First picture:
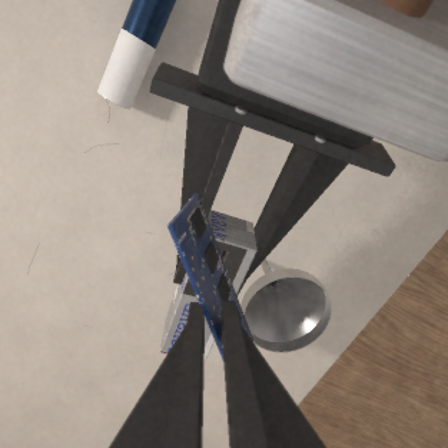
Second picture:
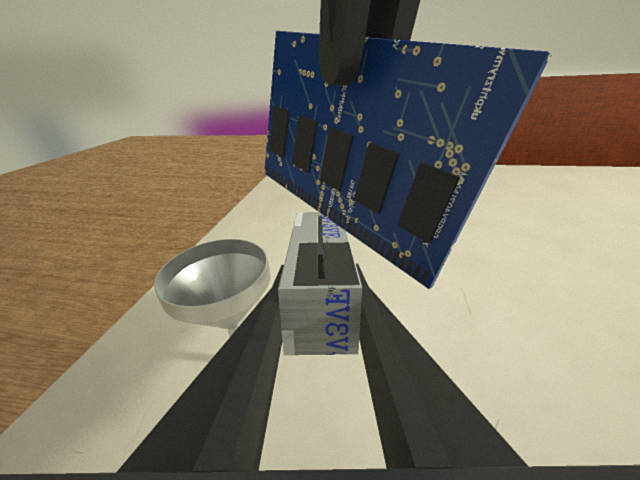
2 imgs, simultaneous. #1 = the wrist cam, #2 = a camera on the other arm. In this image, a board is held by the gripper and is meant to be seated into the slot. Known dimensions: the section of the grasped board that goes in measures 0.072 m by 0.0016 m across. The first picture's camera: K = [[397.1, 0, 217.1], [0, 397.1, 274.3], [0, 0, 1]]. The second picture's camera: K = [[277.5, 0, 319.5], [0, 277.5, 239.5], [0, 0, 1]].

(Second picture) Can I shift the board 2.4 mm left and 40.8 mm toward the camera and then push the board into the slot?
Not yet. That move goes the wrong way. Tilt the board's back end 11° left and 8° away from the camera, pivoting on its leading end. Turn it 40° clockwise, as seen from its back end. Shift the board 2.4 mm left and 40.8 mm away from the camera. Then push it straight in.
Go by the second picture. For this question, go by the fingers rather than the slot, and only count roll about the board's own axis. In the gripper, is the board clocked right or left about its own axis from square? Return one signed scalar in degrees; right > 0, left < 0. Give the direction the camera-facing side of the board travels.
19
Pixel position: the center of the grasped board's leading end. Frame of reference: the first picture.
(226, 272)
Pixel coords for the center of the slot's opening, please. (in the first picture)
(203, 306)
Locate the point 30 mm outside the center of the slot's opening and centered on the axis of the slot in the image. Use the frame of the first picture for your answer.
(201, 346)
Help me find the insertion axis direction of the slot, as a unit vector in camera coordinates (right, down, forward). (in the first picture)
[0.00, -0.58, 0.82]
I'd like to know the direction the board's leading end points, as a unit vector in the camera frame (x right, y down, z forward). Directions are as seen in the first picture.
[0.14, -0.40, 0.90]
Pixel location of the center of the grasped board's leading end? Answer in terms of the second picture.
(326, 216)
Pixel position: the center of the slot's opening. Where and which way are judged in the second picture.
(320, 238)
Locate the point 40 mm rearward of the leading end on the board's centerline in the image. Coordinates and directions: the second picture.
(360, 59)
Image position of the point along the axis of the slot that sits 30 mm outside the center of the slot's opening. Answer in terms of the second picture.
(319, 173)
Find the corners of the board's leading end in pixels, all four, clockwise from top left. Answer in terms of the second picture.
(266, 175), (269, 175), (426, 283), (423, 286)
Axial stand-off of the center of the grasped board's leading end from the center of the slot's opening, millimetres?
24.1 mm
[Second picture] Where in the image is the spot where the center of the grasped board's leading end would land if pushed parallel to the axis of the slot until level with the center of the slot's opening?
(326, 285)
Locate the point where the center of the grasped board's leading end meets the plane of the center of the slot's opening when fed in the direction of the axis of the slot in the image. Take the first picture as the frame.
(225, 243)
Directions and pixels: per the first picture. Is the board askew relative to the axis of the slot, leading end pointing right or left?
right
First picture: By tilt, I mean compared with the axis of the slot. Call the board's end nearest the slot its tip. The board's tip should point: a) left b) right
a
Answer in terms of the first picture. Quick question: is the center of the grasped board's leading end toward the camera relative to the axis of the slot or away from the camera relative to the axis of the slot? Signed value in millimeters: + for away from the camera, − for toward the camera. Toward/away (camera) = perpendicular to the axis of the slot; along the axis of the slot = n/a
-39.4
